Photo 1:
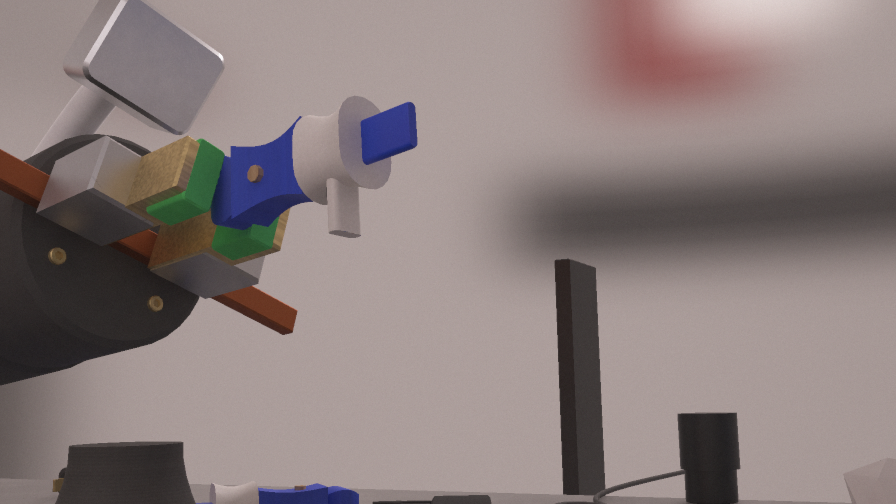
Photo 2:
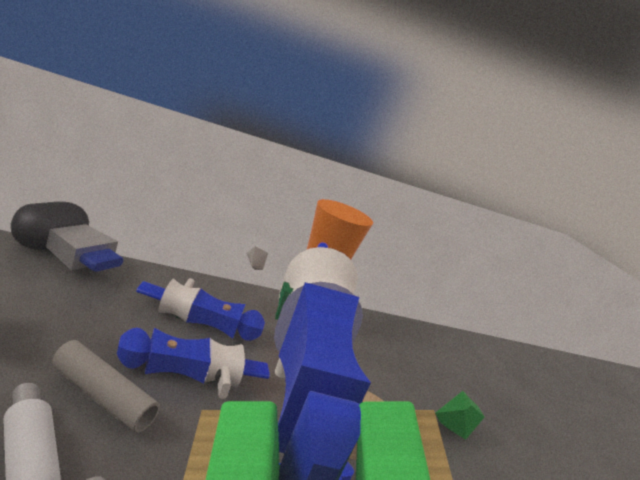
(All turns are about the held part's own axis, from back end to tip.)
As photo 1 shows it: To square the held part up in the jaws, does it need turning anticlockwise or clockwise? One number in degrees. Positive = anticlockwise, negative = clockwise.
-18

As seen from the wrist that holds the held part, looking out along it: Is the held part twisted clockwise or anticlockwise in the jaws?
Clockwise

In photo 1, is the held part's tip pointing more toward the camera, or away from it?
Toward

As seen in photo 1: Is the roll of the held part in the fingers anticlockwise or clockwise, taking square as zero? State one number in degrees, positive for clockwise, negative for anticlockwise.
-18

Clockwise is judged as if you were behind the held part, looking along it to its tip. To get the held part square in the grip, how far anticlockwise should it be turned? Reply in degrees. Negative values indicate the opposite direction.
+18
